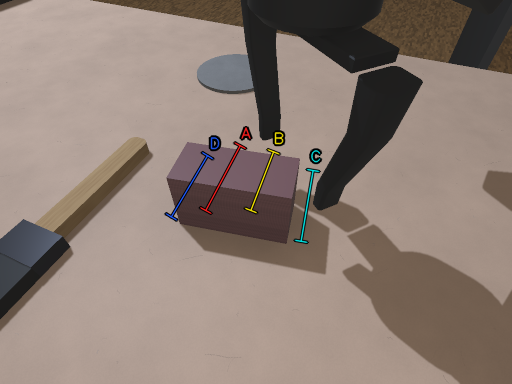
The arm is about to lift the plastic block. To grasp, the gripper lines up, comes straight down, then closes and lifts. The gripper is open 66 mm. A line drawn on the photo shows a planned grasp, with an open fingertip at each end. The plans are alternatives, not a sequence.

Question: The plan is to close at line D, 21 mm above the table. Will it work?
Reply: Yes

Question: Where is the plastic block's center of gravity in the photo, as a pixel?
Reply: [236, 192]

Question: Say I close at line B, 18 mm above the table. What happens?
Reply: A finger hits the plastic block on the way in.

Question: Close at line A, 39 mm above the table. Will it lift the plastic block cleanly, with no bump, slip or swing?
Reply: Yes
